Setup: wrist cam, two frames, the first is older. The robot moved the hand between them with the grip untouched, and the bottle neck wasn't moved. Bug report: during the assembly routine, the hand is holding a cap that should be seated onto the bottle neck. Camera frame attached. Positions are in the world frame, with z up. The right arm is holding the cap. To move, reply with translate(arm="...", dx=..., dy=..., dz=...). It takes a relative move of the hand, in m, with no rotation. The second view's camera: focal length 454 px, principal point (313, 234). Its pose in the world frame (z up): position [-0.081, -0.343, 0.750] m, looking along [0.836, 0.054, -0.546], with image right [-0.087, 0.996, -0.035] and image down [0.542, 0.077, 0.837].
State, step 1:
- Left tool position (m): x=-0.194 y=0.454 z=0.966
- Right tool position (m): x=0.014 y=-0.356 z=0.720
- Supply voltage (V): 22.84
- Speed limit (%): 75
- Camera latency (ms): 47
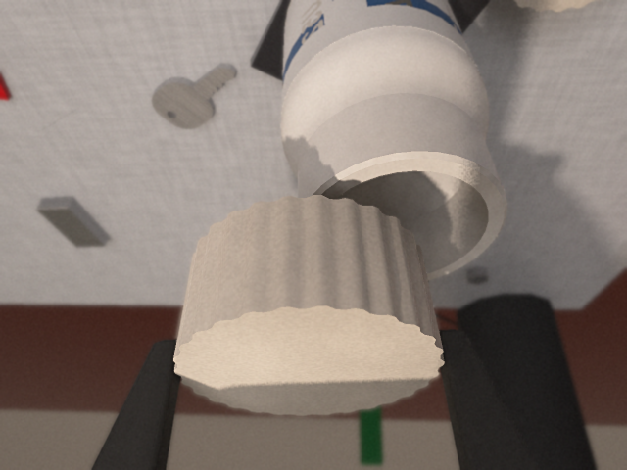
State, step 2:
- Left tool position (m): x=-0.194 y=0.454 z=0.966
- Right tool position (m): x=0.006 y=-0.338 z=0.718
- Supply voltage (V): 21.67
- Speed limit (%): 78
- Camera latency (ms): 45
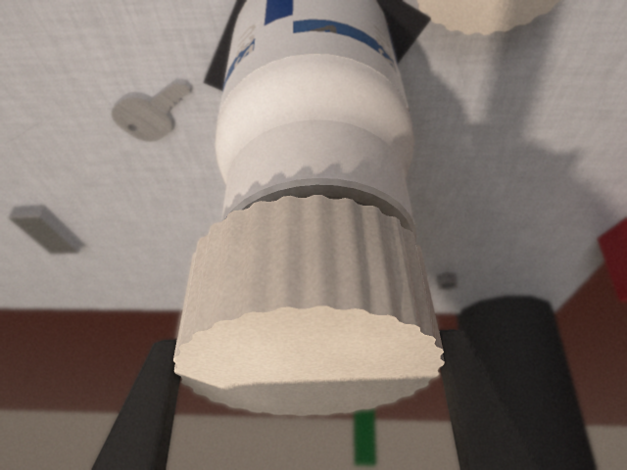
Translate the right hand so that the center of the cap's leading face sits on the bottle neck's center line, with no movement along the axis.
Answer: translate(arm="right", dx=0.001, dy=0.003, dz=0.000)
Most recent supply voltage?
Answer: 21.67 V
